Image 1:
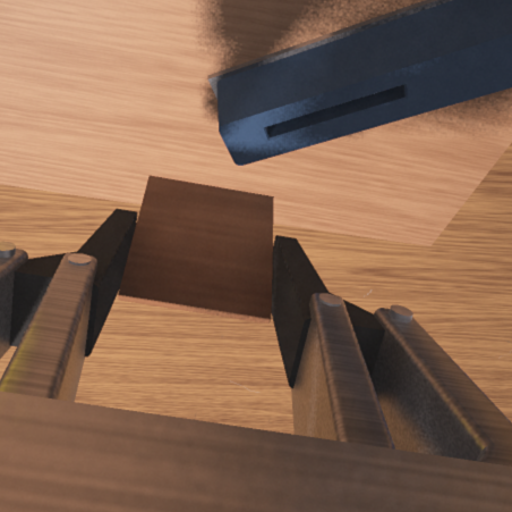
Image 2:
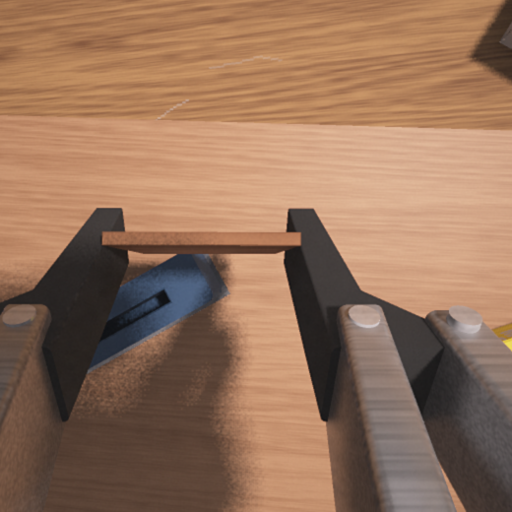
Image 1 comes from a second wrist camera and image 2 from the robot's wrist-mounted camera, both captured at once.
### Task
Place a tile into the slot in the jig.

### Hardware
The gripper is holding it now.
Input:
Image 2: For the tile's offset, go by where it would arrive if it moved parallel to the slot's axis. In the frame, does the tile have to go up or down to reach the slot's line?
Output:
It has to go down in the frame.

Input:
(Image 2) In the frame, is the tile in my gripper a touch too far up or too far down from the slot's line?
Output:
up

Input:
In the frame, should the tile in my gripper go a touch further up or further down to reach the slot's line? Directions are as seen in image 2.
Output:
down

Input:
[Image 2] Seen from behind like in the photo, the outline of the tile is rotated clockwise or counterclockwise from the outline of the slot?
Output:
clockwise

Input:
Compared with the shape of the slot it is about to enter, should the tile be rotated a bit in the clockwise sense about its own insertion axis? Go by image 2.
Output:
No

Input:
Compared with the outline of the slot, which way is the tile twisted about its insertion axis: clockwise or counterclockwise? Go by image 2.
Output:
It's twisted clockwise.

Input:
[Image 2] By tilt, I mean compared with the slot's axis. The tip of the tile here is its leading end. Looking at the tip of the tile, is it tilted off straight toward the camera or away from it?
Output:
Away

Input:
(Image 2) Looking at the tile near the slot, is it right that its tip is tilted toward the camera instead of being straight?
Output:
No

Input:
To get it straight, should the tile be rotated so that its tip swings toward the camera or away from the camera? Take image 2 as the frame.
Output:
Toward the camera

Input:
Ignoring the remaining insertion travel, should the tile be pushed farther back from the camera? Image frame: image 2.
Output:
Yes.

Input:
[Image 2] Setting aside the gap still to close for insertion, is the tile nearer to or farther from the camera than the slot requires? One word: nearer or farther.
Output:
nearer
